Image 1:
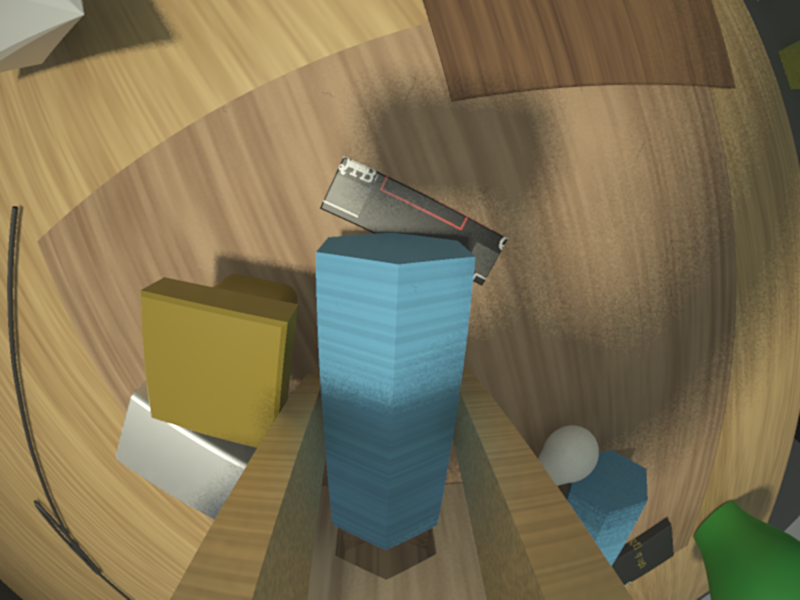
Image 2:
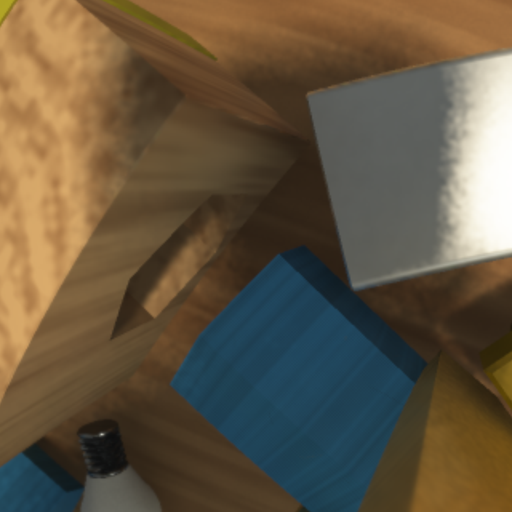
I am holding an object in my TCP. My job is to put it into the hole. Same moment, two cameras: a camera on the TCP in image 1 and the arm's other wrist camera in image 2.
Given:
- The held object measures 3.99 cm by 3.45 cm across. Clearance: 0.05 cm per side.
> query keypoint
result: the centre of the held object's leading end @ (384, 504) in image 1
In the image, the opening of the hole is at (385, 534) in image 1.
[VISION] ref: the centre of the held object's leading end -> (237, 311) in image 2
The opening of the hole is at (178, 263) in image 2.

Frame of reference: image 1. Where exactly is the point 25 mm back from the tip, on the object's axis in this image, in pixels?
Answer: (386, 452)
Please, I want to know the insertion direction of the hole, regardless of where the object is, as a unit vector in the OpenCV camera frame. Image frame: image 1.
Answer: [0.00, 0.95, 0.32]
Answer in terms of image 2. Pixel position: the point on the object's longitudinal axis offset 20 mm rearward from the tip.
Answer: (309, 379)
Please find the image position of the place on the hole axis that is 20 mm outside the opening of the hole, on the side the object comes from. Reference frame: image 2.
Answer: (251, 329)
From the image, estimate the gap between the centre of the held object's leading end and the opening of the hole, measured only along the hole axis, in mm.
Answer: 15
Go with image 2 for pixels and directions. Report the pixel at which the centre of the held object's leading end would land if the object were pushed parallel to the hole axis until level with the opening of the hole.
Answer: (183, 262)
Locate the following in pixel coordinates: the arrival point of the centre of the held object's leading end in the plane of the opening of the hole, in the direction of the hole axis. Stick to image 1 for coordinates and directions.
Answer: (385, 529)
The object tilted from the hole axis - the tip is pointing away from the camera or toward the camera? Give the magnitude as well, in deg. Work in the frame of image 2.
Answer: 0°
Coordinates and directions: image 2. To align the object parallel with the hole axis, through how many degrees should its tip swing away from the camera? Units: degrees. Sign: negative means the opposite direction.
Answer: 0
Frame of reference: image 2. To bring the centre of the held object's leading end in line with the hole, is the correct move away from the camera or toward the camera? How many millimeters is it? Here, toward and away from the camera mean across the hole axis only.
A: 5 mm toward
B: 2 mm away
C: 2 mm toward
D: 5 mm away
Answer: C
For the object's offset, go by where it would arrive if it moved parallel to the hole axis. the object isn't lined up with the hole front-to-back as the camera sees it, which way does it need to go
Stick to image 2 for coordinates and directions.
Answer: forward, toward the camera
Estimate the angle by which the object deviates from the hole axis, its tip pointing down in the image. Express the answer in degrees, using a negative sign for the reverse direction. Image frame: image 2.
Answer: -2
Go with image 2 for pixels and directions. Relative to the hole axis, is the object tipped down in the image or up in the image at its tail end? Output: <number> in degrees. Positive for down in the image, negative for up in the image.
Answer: 2
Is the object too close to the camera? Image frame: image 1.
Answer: No.
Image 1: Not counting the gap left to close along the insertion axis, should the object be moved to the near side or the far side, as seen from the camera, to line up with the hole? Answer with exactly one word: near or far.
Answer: near
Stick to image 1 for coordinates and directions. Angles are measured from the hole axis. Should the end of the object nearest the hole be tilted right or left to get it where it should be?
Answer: right
